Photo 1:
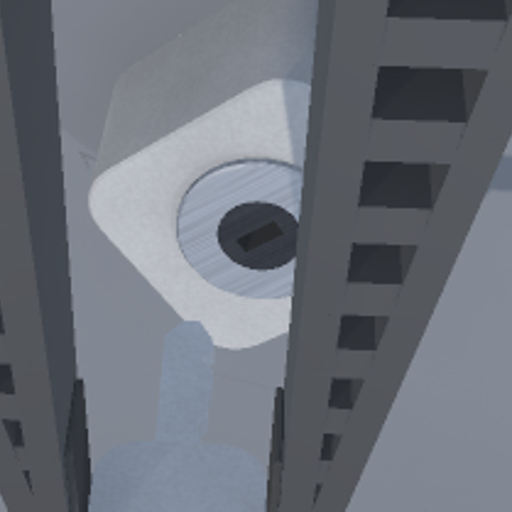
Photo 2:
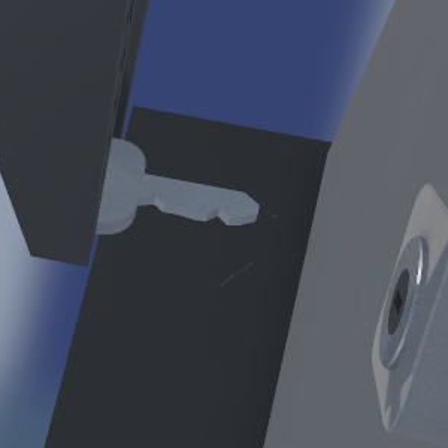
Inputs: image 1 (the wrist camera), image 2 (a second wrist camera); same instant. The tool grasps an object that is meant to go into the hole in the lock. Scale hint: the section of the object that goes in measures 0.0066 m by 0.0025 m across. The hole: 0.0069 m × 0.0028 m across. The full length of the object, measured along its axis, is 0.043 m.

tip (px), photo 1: [191, 328]
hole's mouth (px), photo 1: [259, 236]
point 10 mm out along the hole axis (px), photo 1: [252, 285]
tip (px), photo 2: [257, 213]
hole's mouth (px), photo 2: [398, 301]
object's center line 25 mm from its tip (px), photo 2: [125, 188]
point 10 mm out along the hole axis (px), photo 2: [342, 289]
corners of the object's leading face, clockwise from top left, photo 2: [259, 205], [258, 213], [255, 221], [256, 213]
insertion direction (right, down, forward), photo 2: [0.96, 0.22, -0.20]
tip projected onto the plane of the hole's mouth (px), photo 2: [415, 245]
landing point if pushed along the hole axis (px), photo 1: [216, 182]
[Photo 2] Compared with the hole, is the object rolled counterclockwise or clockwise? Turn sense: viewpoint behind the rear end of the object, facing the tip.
clockwise
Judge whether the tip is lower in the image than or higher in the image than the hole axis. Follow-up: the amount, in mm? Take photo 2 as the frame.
higher, 10.6 mm
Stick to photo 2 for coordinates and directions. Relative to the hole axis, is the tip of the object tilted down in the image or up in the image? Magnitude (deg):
up, 1°
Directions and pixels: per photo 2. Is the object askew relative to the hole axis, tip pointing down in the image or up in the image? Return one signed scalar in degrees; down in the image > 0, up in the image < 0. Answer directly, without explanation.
-1
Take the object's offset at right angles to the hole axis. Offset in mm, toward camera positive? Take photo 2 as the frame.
3.2 mm
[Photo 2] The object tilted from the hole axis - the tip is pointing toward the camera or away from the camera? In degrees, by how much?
away, 6°
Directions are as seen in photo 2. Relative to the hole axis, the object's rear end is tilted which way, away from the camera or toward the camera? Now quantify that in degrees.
toward, 6°
